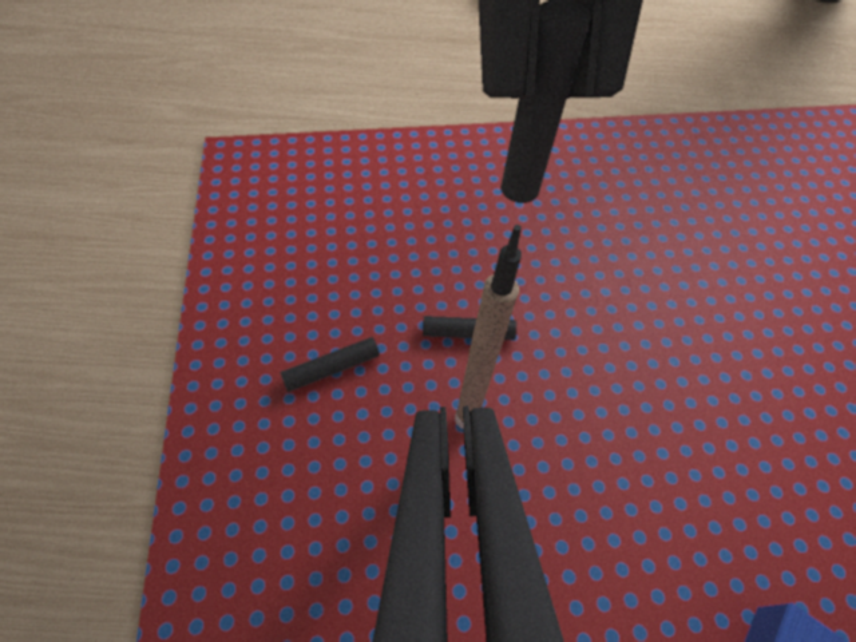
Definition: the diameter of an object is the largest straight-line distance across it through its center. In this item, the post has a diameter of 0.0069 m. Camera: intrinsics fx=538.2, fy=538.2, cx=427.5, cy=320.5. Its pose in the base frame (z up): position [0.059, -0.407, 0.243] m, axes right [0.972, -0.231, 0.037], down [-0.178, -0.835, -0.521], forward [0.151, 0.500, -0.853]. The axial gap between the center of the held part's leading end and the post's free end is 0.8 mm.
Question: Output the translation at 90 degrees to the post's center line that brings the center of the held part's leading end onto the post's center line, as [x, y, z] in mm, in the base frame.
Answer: [-4.5, -12.1, 0.0]
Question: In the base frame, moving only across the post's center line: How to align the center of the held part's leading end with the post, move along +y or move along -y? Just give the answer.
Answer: -y
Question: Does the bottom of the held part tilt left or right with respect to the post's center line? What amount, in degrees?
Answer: 0°
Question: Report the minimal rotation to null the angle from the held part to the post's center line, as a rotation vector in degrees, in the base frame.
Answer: [0, 0, 0]
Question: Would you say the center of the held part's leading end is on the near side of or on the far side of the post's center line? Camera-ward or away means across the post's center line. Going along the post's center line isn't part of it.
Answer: Far side
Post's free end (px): [517, 227]
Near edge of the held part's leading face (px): [516, 203]
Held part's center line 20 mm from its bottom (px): [534, 129]
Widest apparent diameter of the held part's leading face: 39 px
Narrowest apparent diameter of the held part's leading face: 28 px
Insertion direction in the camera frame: [-0.04, 0.52, 0.85]
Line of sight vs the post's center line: 43°
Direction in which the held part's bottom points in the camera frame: [-0.04, 0.52, 0.85]
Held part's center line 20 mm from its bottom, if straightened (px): [534, 129]
